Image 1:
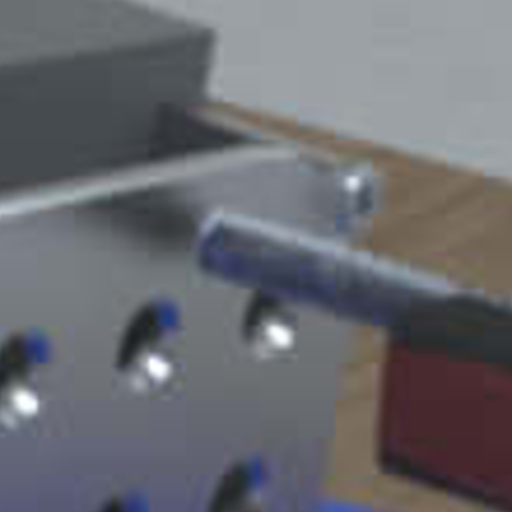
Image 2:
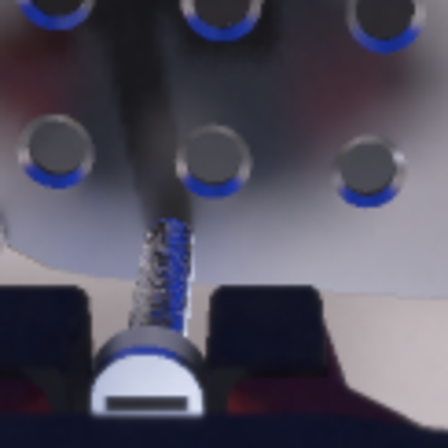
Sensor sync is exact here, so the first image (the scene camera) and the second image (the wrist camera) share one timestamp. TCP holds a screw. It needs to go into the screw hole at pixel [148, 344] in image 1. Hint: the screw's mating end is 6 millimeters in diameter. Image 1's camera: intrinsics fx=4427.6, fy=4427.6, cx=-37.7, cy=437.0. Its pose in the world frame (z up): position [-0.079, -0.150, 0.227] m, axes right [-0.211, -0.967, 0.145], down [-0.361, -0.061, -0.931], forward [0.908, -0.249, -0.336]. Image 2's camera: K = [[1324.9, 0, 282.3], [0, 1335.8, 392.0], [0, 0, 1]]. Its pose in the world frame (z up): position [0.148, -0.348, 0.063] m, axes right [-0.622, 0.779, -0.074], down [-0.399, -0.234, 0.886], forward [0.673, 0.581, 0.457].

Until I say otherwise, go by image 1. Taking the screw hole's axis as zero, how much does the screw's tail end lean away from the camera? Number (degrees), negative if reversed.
-0.7
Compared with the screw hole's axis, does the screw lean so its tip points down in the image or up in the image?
Down
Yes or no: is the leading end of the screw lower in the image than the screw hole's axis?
No
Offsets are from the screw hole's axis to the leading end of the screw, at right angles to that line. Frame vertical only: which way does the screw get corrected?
Toward the bottom
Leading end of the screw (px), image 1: x=213, y=242
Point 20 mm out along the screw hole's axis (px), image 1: x=335, y=419
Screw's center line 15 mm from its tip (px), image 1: x=356, y=287
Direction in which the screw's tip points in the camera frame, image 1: [-0.76, -0.28, 0.58]
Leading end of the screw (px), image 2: x=170, y=240
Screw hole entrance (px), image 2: x=213, y=162
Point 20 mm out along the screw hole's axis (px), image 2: x=208, y=223
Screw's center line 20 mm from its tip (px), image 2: x=159, y=319
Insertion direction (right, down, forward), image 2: [-0.02, -0.46, 0.89]
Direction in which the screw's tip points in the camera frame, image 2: [-0.02, -0.50, 0.87]
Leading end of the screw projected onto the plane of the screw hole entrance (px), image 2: x=170, y=235
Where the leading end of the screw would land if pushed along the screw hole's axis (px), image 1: x=197, y=236
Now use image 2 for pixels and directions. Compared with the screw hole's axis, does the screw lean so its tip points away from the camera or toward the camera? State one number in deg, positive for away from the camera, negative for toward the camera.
-2.7
